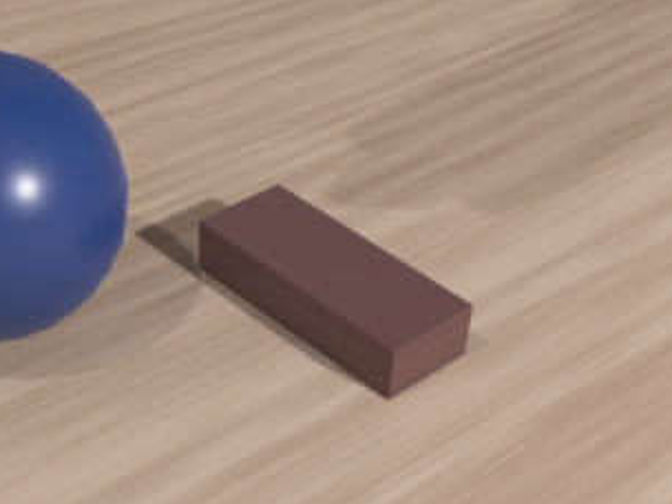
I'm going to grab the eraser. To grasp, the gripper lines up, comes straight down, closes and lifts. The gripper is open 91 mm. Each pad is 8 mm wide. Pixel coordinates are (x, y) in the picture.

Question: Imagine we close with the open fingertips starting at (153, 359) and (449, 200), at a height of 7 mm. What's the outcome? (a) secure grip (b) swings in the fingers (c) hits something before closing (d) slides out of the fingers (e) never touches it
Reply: a
